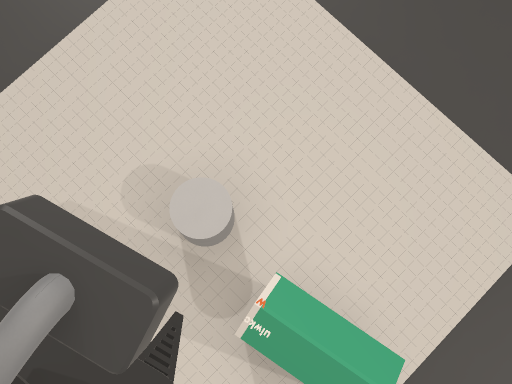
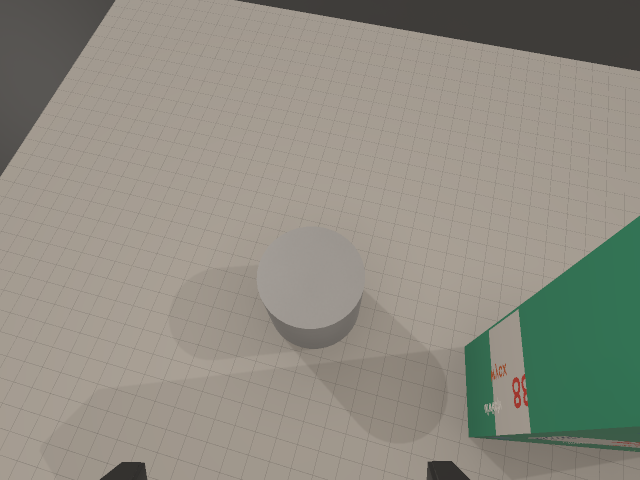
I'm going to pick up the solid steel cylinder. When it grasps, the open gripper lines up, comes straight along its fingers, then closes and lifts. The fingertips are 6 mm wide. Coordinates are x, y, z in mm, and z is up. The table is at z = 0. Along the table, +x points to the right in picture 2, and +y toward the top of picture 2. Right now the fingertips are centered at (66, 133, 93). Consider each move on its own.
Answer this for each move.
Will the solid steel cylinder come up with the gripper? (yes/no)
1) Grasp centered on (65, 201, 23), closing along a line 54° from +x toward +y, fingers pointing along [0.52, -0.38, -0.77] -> yes
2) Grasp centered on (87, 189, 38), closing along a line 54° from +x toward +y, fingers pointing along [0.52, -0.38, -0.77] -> no
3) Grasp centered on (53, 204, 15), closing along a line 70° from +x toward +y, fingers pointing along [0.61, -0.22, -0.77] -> no
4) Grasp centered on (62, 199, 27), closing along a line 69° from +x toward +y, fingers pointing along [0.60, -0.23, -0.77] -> yes
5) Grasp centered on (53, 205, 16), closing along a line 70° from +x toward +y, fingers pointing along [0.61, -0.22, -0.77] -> no
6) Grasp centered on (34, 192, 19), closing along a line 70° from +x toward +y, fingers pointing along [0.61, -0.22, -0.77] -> no
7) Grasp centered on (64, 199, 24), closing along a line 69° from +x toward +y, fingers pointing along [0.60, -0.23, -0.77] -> yes
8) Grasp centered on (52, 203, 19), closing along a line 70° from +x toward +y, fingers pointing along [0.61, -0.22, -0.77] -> no
